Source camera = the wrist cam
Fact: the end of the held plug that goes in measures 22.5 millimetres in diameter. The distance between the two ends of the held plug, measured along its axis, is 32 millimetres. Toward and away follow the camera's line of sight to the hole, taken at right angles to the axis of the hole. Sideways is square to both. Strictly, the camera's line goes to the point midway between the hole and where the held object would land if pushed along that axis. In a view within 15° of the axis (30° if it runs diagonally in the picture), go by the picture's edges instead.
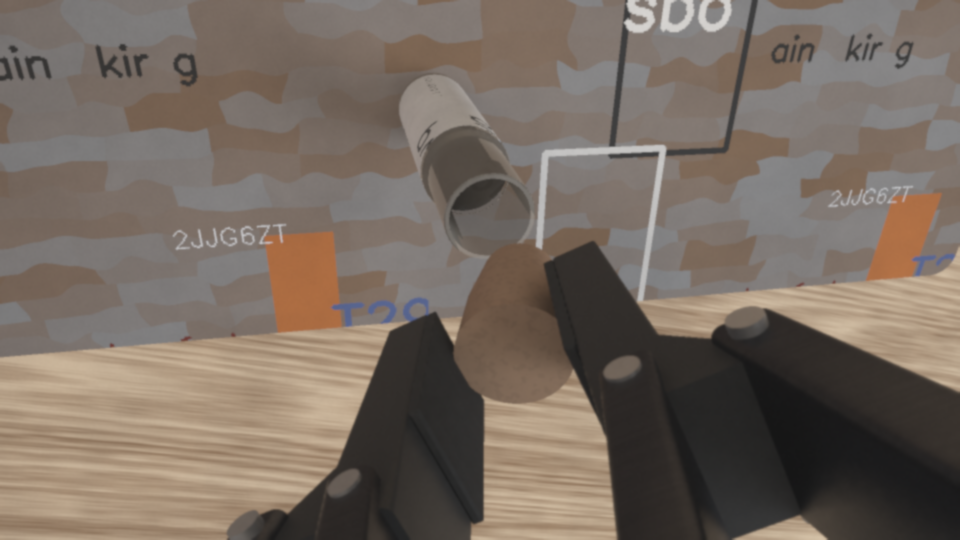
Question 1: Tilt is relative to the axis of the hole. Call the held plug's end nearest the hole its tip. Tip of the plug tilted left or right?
Right

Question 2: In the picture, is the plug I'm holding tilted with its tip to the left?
No

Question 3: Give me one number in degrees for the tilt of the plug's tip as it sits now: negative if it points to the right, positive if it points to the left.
-15°
